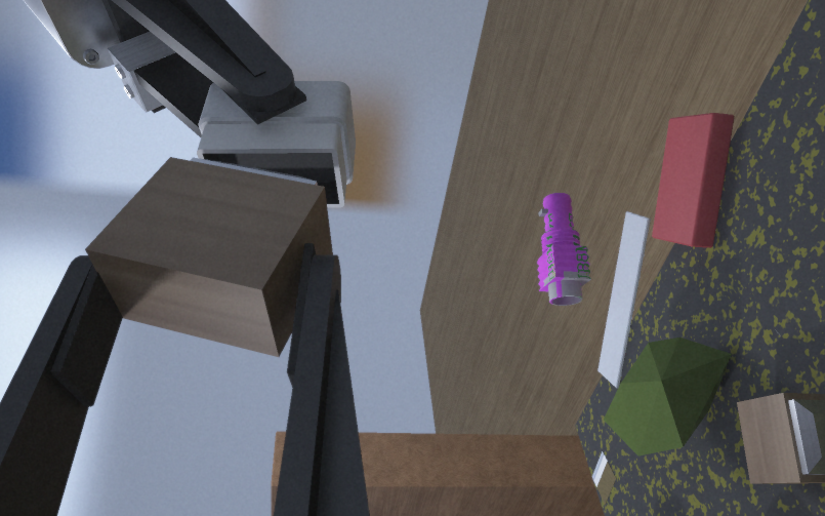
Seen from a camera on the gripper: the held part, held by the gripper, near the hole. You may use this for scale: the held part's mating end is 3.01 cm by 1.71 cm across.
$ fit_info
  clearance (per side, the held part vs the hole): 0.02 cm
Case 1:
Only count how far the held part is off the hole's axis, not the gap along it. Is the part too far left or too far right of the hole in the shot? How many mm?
Left, 0.9 mm
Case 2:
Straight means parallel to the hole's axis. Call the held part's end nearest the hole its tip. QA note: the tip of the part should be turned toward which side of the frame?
Left
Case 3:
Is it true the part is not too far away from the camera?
Yes
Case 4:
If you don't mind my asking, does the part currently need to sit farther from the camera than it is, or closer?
farther
